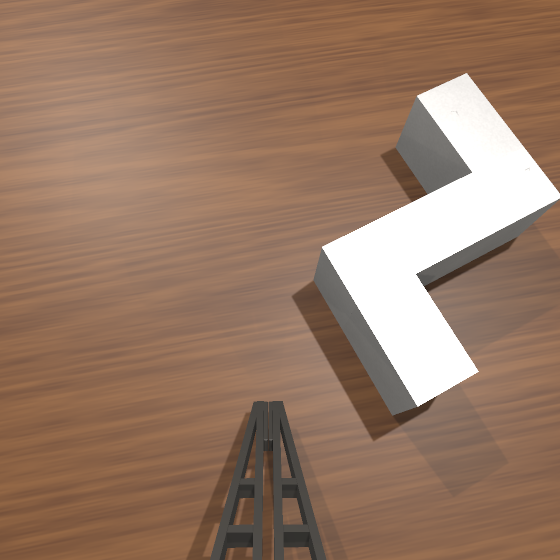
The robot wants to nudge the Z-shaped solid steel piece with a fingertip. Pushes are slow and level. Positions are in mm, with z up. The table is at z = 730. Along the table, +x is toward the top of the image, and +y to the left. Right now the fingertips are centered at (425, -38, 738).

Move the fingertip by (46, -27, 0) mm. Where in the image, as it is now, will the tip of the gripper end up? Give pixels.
(352, 260)

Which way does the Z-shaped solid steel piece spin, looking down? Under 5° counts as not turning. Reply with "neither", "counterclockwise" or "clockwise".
clockwise
